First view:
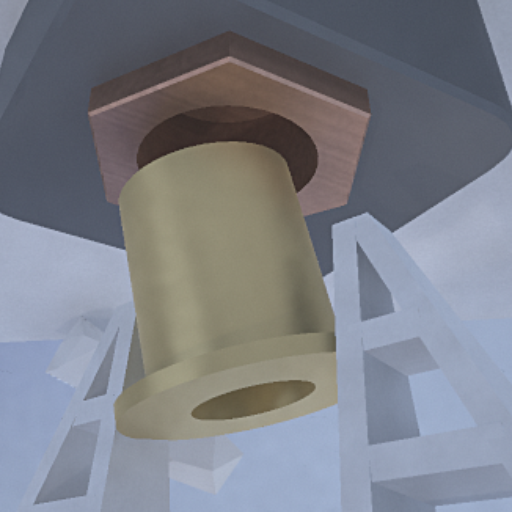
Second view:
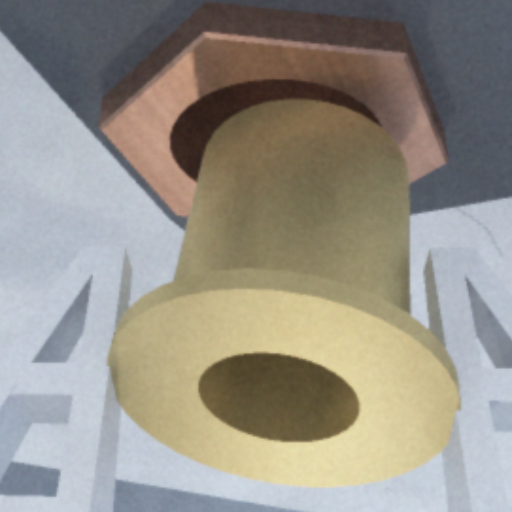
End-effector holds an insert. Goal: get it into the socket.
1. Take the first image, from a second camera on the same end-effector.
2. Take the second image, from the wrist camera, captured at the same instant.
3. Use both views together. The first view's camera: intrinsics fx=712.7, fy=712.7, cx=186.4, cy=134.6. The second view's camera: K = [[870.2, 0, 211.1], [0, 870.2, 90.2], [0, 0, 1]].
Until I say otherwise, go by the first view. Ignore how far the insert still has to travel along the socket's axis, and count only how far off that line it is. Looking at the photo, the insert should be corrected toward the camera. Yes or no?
Yes

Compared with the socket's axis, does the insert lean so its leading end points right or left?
Left

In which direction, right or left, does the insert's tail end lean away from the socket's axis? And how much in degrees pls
Right, 12°

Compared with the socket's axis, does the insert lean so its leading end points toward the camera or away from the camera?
Toward
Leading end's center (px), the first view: (204, 190)
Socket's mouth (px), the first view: (227, 164)
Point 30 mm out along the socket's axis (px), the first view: (227, 387)
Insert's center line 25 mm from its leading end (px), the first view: (248, 378)
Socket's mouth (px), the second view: (276, 147)
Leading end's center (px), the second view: (304, 177)
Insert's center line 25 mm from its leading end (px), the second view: (280, 374)
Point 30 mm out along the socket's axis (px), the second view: (279, 413)
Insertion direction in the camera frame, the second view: [0.04, -0.78, 0.62]
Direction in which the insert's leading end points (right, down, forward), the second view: [0.16, -0.64, 0.75]
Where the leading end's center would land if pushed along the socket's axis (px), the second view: (303, 151)
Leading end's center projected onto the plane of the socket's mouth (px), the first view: (205, 169)
